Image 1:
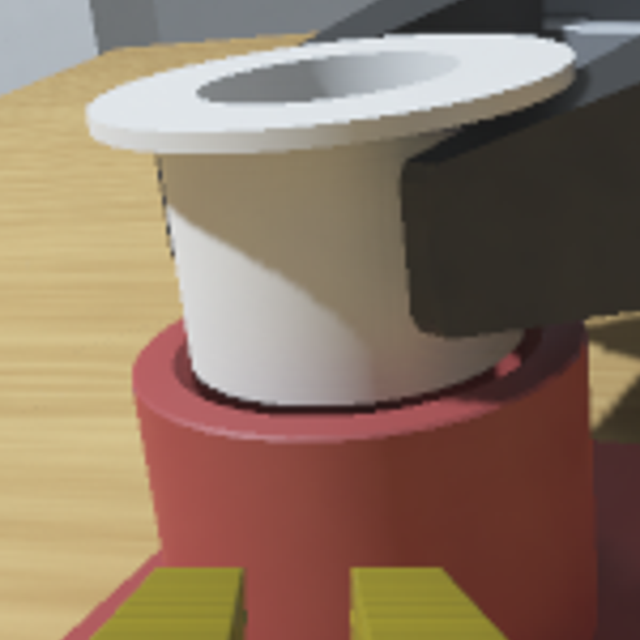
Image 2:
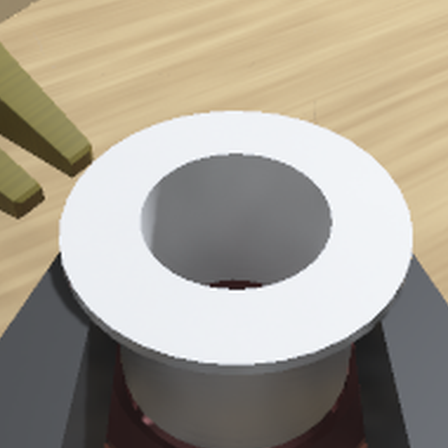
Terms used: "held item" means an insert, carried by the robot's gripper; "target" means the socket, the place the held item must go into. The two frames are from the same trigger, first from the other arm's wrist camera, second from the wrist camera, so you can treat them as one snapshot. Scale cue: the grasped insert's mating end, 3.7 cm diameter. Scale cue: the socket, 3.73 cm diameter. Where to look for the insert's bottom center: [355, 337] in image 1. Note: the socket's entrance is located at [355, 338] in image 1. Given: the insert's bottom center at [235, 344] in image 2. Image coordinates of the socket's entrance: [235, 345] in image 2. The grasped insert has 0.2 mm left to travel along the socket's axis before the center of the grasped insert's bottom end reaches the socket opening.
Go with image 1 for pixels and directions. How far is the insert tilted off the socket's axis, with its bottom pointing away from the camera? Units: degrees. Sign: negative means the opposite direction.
-0.1
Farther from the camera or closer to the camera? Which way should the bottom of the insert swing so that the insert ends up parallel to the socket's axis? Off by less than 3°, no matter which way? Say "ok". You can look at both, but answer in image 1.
ok
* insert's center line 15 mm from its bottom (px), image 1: [341, 207]
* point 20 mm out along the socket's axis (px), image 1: [336, 163]
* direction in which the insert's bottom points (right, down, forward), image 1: [0.12, 0.93, 0.35]
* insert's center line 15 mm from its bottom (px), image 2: [235, 282]
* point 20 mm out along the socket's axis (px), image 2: [235, 260]
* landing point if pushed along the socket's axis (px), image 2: [235, 345]
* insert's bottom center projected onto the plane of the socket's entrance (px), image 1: [355, 338]
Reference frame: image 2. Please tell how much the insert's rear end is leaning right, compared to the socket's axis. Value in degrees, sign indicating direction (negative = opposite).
0.1
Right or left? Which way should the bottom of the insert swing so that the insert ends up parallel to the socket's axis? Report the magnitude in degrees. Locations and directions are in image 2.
0.1° right
